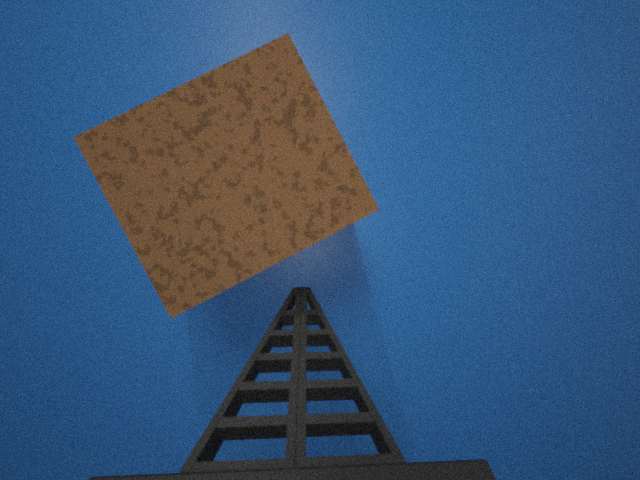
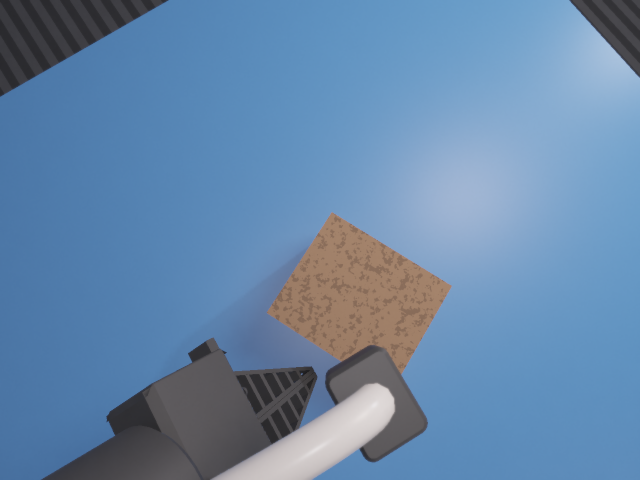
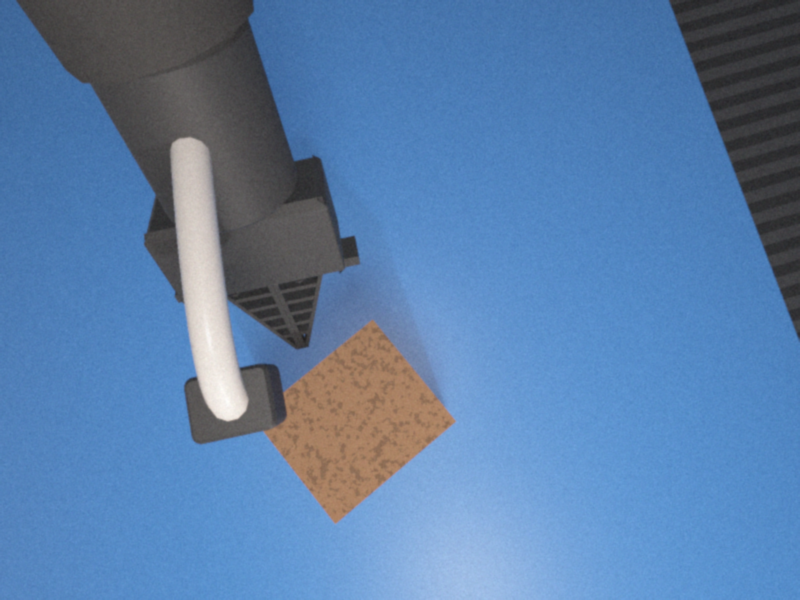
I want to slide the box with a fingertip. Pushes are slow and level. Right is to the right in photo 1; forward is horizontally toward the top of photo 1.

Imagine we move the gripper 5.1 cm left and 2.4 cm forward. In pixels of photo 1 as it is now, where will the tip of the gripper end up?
(198, 244)

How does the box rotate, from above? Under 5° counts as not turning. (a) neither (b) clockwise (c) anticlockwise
b

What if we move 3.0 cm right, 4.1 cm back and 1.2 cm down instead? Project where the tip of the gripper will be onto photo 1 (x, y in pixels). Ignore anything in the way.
(357, 361)

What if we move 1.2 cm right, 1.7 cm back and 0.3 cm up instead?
(326, 327)

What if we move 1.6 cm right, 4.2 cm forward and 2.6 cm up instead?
(340, 199)

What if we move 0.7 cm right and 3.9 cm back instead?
(316, 369)
